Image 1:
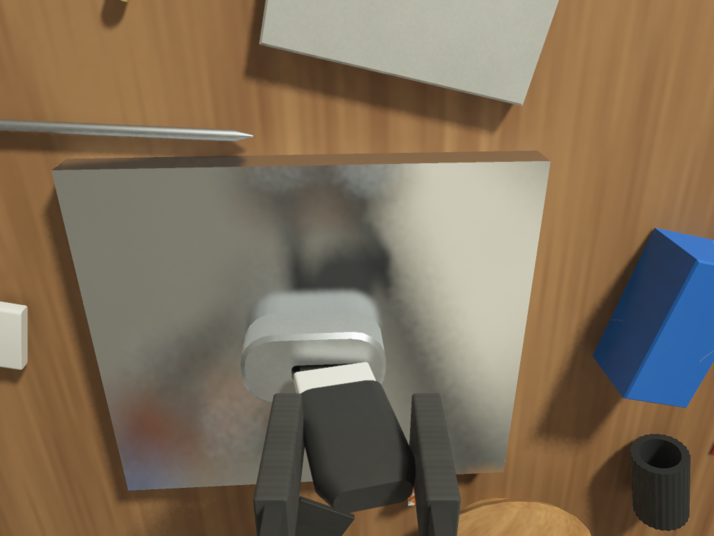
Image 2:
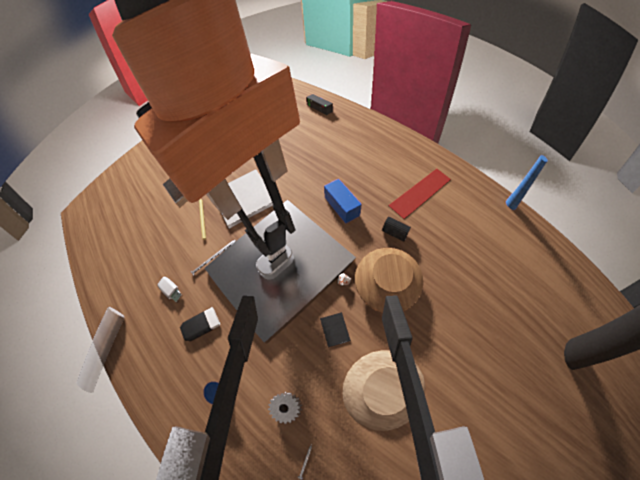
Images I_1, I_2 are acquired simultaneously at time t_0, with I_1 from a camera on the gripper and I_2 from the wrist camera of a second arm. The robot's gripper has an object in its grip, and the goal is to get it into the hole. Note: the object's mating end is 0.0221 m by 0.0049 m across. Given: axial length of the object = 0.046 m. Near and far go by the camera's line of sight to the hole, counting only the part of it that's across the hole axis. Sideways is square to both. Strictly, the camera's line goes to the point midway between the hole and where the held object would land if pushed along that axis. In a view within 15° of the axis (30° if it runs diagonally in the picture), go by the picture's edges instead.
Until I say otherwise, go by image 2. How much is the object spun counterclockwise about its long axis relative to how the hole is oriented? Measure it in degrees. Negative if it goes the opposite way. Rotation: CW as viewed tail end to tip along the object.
0

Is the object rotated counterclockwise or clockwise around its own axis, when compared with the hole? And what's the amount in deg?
0°

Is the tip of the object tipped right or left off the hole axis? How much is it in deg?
10° left

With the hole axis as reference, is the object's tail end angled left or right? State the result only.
Right

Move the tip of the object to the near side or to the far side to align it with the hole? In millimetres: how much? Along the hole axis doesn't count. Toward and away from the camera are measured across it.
1.0 mm to the near side

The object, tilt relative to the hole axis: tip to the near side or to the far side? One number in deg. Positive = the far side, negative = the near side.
-4

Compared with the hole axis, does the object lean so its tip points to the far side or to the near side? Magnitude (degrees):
4° to the near side
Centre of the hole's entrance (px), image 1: (330, 371)
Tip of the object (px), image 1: (331, 373)
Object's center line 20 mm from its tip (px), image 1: (347, 418)
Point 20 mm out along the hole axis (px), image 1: (332, 417)
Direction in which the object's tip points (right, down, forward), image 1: [-0.24, -0.43, 0.87]
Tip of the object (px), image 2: (276, 253)
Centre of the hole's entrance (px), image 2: (277, 255)
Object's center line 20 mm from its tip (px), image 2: (275, 242)
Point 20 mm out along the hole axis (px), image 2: (273, 246)
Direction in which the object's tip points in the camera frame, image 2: [-0.07, 0.60, 0.80]
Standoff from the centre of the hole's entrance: 2.1 mm
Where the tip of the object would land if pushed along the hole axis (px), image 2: (277, 254)
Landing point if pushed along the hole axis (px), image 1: (331, 369)
